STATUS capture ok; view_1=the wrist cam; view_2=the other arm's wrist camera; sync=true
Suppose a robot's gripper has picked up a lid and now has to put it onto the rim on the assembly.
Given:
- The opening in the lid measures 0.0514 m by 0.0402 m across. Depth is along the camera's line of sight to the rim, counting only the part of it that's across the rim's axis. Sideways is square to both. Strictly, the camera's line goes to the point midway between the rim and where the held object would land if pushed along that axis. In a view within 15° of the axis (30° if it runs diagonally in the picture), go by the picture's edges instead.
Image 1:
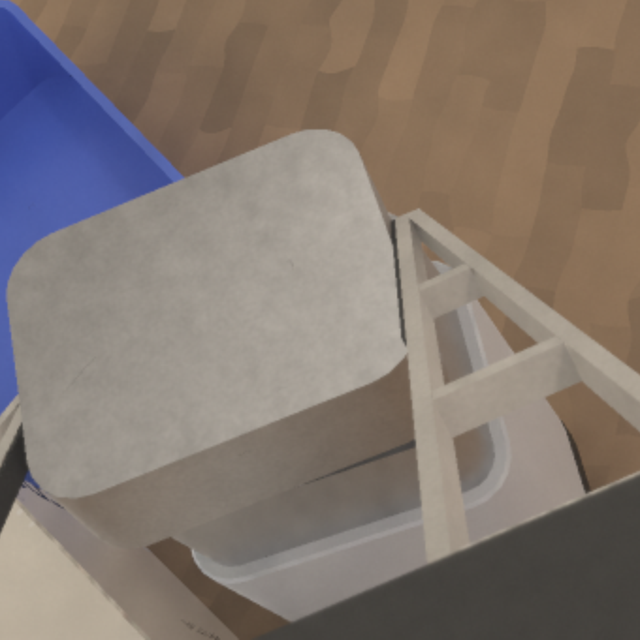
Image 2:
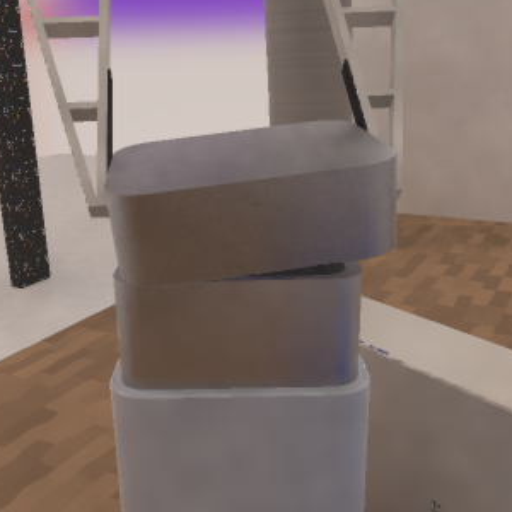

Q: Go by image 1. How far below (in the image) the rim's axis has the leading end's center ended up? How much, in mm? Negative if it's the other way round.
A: 2.7

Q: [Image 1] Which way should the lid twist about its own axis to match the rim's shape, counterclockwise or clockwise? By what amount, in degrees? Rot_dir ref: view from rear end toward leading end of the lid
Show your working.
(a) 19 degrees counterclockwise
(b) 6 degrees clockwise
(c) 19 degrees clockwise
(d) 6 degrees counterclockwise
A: Across its leading end, its midline runs from x=73, y=432 to x=418, y=293
Matched to the rim, that would run from x=72, y=416 to x=423, y=308
So it's rolled about 6° counterclockwise
So: b

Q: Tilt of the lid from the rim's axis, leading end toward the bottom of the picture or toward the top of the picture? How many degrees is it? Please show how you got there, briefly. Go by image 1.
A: Leading end at x=244, y=363
10 mm back along its center line: x=220, y=331
If it were straight, that would be at x=216, y=338
The difference has a component of 8.6 px toward the top of the picture
At about 7.03 px/mm, that's 8.6 / 7.03 = 1.2 mm
Its rear end leans asin(1.2 / 10) = 7° that way, so its leading end points toward the bottom of the picture
So: down, 7 degrees

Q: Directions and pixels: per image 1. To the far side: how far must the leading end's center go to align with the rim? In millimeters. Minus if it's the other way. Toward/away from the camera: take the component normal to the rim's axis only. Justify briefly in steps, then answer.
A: Image 1: leading end at x=244, y=363, rim at x=273, y=365
Image 2: leading end at x=249, y=233, rim at x=236, y=252
Let g be the gap along the axis, d the offset away from image 1's camera, and s the offset downward in image 1
s ≈ 2.7 mm
In image 1 it looks 3.4 mm out along the axis: 0.52 g + 0.85 d - 0.01 s = 3.4
In image 2 it looks 4.1 mm out along the axis: 0.96 g - 0.23 d + 0.15 s = 4.1
Solving: g = 4.2 mm, d = 1.5 mm
So: -1.5
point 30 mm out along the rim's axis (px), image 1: x=187, y=286
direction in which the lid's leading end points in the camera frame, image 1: [0.29, 0.58, 0.76]
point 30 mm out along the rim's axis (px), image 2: x=233, y=115
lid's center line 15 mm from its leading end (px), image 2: x=243, y=167
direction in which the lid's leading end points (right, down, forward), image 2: [0.11, 0.91, 0.40]
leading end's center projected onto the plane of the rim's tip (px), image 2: x=249, y=251
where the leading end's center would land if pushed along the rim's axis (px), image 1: x=256, y=373

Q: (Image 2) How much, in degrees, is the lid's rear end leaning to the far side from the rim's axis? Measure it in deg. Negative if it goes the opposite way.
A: -6

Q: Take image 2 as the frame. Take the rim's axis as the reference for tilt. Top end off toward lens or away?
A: toward
